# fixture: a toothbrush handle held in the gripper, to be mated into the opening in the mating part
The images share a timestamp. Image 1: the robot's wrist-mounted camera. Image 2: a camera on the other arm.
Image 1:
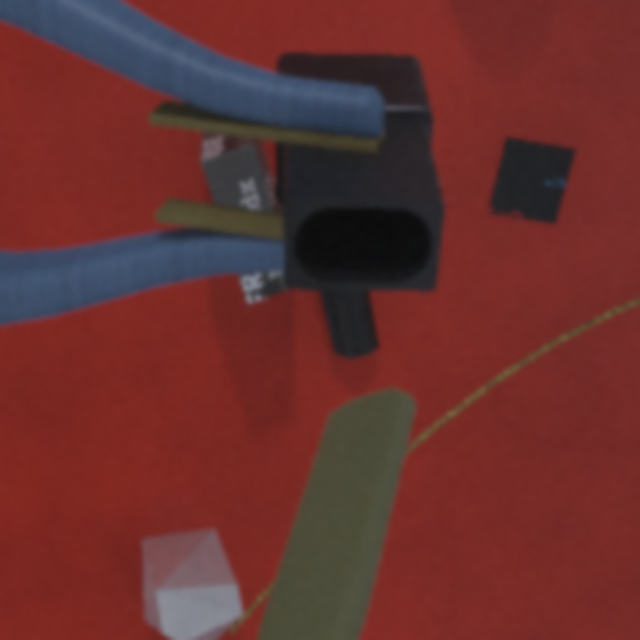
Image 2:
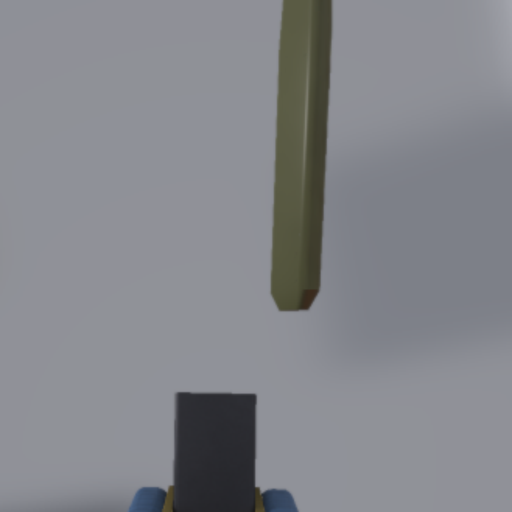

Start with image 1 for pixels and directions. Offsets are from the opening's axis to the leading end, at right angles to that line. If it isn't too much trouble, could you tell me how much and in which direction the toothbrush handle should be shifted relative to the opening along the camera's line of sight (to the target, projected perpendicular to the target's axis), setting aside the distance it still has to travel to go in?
17.0 mm toward the camera
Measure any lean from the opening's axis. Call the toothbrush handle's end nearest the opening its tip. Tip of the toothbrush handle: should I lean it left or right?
Left.
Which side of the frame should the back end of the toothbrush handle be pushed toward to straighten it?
Right
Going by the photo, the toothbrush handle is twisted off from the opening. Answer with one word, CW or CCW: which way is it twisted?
CCW
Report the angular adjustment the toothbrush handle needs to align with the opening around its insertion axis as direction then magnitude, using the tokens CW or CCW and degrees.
CW 26
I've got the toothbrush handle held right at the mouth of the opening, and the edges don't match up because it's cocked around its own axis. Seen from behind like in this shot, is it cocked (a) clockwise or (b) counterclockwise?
b
